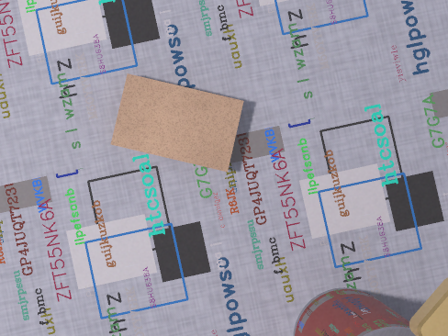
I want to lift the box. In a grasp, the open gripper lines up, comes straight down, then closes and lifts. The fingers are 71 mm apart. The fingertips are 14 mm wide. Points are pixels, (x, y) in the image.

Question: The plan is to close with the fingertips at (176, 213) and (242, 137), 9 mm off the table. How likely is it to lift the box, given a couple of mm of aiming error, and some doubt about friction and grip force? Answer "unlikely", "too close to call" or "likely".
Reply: unlikely
